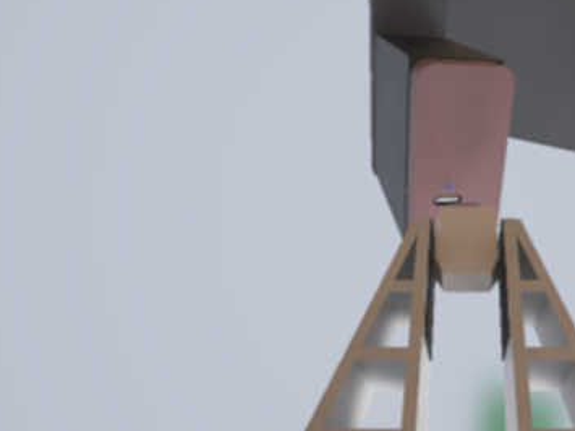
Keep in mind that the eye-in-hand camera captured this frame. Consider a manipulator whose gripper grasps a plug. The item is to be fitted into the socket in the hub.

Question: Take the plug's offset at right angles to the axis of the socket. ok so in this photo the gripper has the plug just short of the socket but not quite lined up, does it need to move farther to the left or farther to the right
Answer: farther to the left
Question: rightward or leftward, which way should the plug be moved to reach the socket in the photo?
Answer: leftward
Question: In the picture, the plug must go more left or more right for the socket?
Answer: More left
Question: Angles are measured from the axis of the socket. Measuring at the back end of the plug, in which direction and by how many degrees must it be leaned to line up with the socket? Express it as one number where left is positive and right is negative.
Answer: -18.2°
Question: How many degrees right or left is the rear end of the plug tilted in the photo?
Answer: 18.2° left.
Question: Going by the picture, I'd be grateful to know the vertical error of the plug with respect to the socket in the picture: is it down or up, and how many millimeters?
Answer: Up, 1.3 mm
